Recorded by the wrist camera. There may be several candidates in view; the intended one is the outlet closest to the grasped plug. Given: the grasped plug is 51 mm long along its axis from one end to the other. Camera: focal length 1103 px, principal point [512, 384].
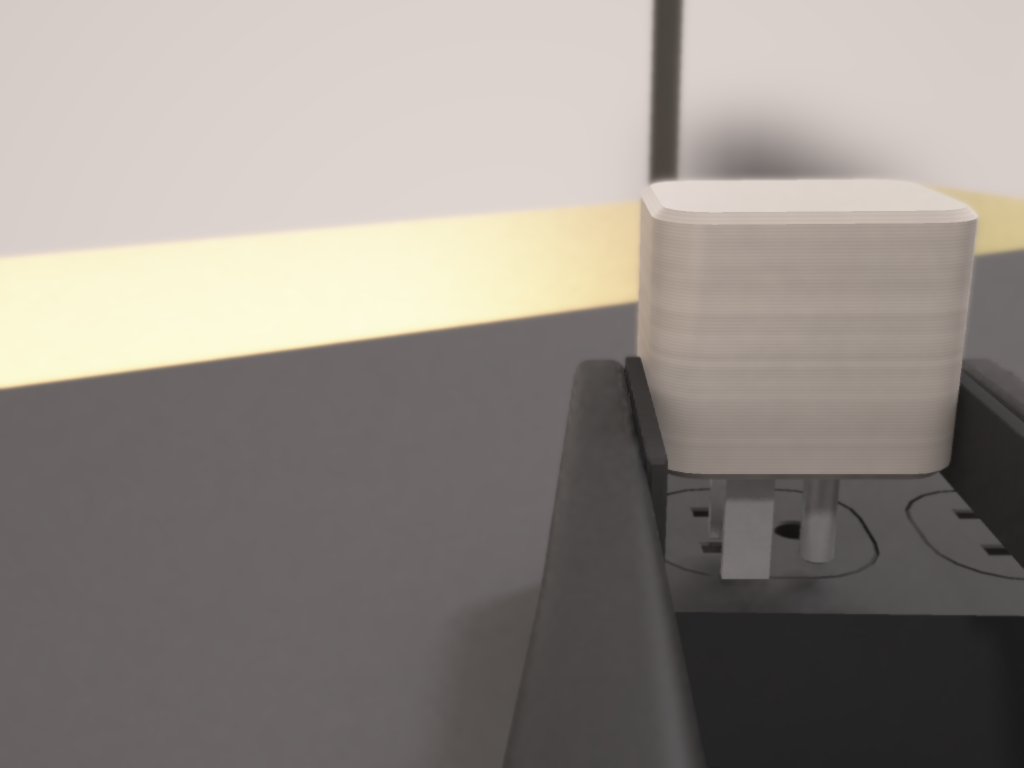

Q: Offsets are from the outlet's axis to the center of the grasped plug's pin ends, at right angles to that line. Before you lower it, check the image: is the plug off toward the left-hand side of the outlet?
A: No

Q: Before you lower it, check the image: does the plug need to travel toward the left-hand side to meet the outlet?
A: Yes

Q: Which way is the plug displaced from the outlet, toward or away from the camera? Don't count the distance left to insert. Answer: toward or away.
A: toward

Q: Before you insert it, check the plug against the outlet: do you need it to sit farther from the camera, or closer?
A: Farther
